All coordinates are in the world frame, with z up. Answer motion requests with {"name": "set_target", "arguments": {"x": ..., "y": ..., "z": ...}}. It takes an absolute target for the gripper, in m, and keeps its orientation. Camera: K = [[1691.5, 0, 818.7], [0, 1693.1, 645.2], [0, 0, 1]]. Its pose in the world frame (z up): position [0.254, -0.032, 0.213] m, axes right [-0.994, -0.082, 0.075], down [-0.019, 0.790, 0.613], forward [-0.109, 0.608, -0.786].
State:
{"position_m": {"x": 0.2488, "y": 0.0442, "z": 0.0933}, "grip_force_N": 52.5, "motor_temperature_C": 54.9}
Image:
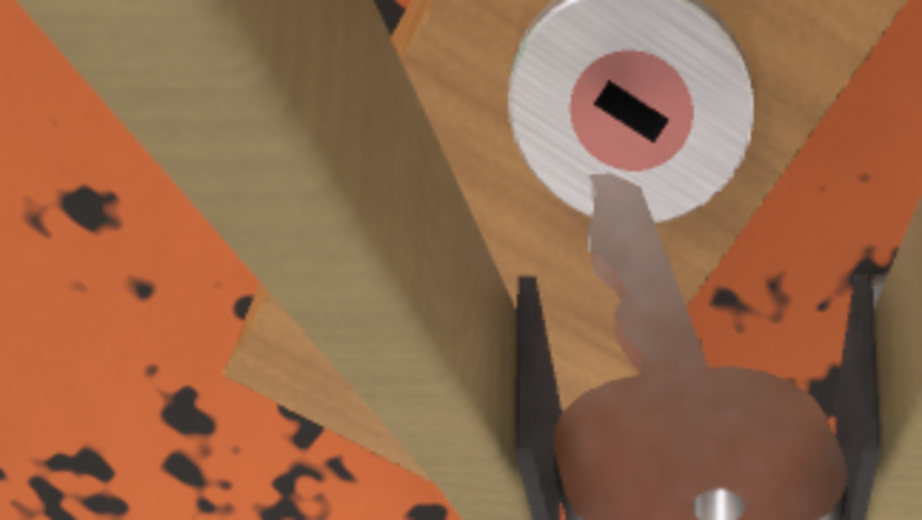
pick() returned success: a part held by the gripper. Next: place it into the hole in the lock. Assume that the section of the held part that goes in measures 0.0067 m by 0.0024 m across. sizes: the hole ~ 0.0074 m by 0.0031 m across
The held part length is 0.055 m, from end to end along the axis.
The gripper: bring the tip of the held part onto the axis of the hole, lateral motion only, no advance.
{"name": "set_target", "arguments": {"x": 0.2460, "y": 0.0423, "z": 0.0933}}
